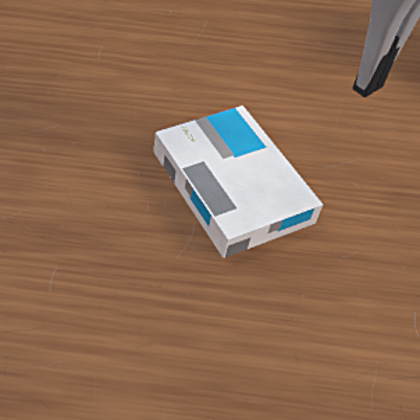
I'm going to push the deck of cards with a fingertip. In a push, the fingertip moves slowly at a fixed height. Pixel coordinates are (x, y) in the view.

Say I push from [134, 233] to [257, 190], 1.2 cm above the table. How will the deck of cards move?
It slides, and turns counterclockwise by about 35° (seen from above).
